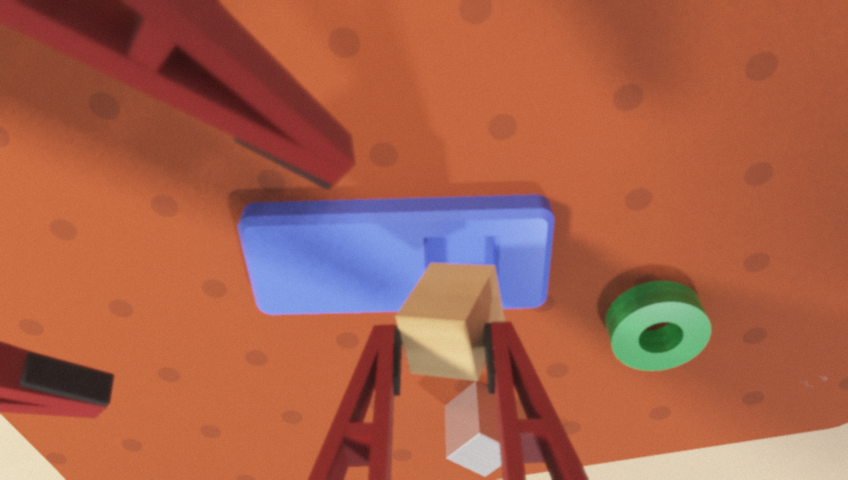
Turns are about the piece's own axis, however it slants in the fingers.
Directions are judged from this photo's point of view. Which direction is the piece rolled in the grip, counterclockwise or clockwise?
Counterclockwise
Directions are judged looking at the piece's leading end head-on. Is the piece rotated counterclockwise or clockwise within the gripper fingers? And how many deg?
Clockwise, 10°
